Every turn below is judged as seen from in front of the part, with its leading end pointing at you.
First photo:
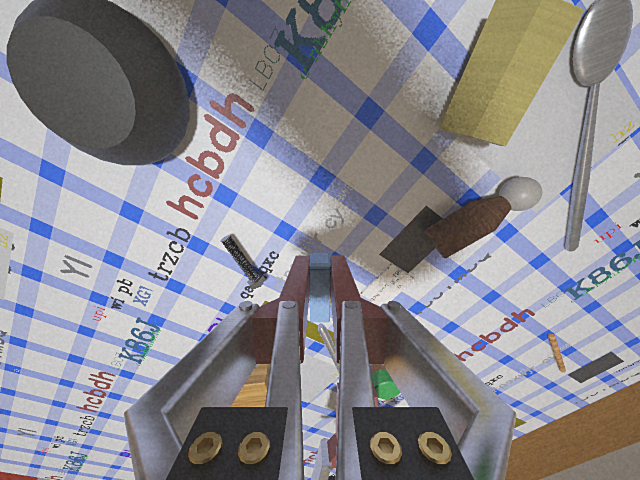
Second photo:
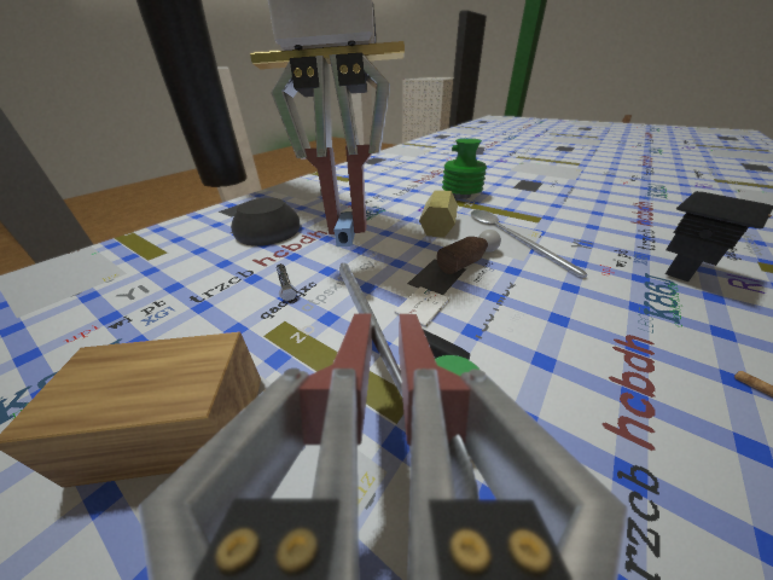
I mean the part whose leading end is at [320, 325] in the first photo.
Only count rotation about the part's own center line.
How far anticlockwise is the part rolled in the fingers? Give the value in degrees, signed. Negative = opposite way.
18

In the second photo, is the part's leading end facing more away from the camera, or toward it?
away

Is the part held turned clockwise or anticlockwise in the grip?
anticlockwise
